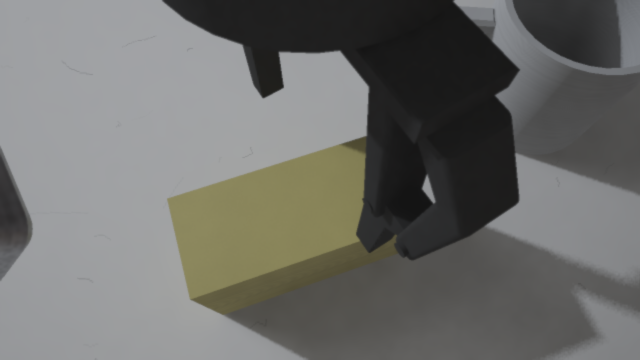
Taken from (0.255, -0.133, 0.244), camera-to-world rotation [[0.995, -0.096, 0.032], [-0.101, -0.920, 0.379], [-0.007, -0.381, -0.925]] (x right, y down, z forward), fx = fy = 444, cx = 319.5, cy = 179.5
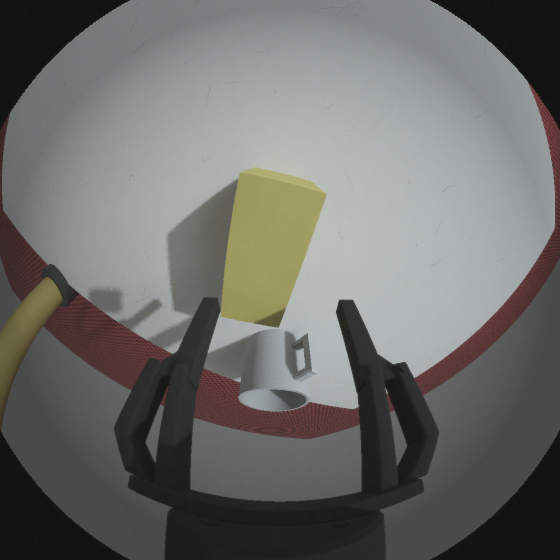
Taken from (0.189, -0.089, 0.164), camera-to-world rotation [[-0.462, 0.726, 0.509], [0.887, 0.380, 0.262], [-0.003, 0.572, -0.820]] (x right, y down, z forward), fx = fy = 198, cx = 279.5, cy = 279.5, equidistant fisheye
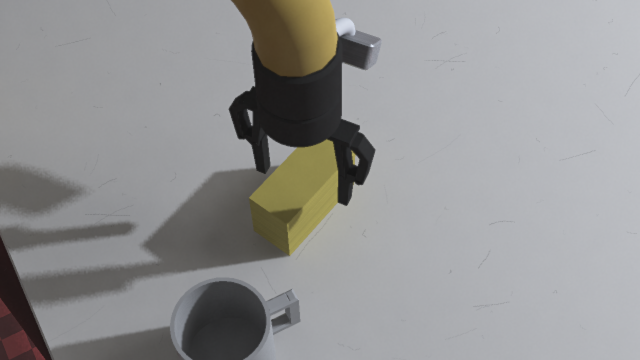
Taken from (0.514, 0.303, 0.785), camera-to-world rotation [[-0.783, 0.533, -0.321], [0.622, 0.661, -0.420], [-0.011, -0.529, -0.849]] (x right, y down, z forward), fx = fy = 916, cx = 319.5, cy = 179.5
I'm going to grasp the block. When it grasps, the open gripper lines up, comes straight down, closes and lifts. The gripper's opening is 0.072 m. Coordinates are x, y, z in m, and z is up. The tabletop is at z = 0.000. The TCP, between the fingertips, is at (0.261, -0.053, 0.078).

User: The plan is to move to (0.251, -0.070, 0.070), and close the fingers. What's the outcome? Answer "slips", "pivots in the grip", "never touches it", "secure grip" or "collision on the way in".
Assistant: never touches it

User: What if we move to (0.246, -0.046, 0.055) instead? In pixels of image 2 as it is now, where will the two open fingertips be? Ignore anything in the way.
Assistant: (245, 270) and (350, 272)

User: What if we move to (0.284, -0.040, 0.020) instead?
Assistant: (240, 284) and (319, 285)

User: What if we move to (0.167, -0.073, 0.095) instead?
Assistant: (245, 123) and (434, 154)
